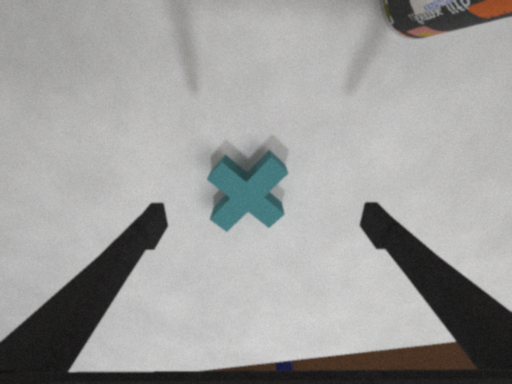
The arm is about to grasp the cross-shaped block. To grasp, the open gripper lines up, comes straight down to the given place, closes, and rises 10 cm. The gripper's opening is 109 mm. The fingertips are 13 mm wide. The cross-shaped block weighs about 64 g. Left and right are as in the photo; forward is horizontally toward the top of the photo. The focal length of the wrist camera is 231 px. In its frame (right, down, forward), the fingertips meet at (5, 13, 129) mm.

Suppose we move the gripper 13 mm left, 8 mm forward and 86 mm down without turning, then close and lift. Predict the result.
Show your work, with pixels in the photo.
Open fingertips: (183, 155) and (308, 155)
Their height above the table: 15 mm
Way in: clear.
The fingers overlap it by 9 mm from their tips.
They only catch its edge, so the first finger pushes it aside.
Answer: A finger catches its edge, and pushes it aside.

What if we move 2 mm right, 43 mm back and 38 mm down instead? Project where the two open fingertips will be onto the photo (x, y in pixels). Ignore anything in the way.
(195, 236) and (332, 235)

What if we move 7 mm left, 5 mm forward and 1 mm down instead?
(152, 205) and (349, 205)

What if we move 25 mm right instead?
(211, 214) and (406, 214)

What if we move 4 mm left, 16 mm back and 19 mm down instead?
(173, 220) and (338, 219)
